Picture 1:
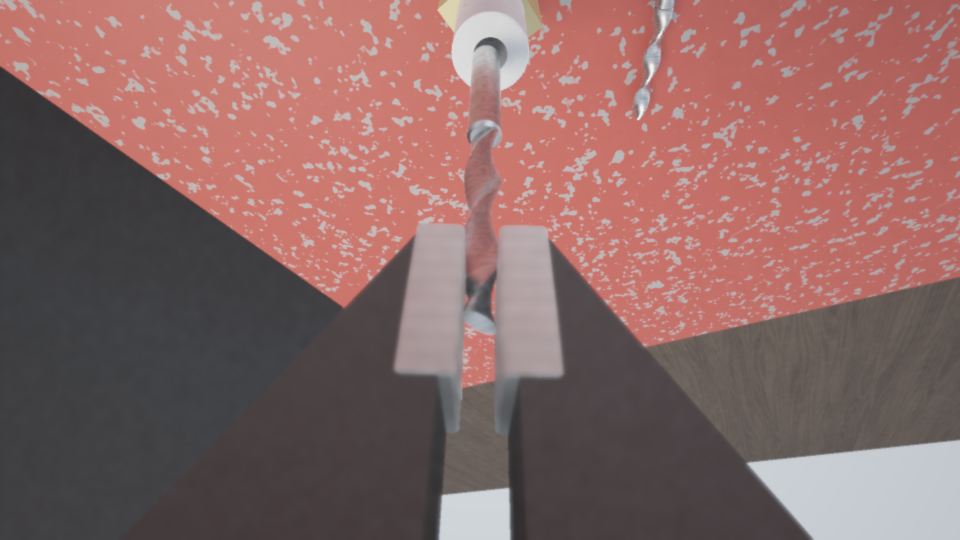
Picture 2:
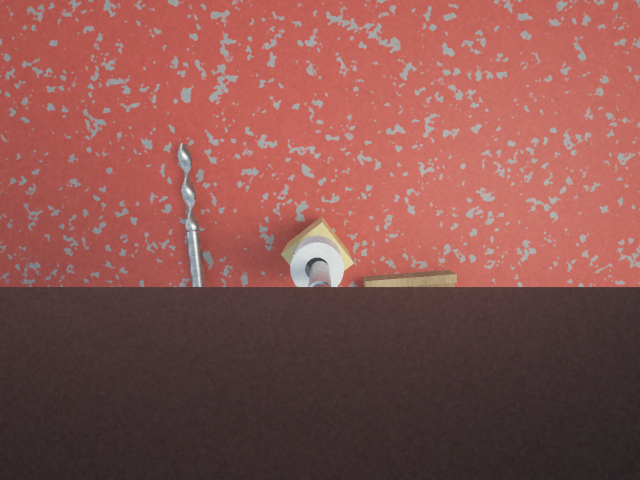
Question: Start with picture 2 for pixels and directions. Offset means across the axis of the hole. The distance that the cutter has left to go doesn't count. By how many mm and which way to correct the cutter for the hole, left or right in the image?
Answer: 1 mm left

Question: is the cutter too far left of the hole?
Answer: no
